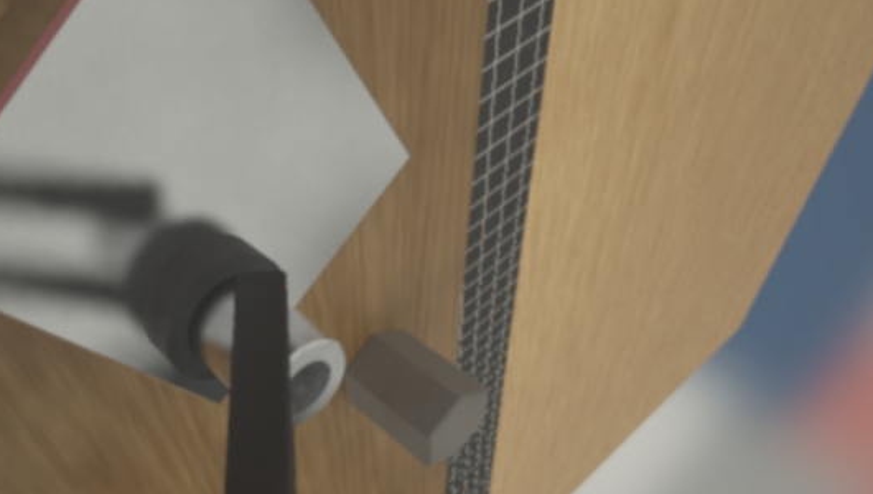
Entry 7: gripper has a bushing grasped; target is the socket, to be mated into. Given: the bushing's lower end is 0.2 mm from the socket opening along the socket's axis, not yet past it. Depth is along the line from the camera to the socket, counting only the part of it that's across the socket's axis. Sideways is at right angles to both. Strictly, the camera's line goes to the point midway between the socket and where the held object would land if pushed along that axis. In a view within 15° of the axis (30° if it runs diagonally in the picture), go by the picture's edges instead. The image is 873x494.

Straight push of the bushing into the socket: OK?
Yes. It's lined up and straight, so guide it straight in.

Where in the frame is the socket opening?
(230, 319)

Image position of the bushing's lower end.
(230, 320)

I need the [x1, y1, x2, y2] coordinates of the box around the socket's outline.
[188, 275, 269, 361]

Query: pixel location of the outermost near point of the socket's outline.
(204, 297)

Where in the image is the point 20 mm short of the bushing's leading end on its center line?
(278, 363)

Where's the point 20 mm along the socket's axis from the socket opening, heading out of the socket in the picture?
(278, 362)

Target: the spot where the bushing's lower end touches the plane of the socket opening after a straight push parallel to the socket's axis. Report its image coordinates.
(229, 319)

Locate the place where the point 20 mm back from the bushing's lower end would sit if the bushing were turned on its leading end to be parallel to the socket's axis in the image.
(279, 362)

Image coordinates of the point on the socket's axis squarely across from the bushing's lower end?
(230, 320)
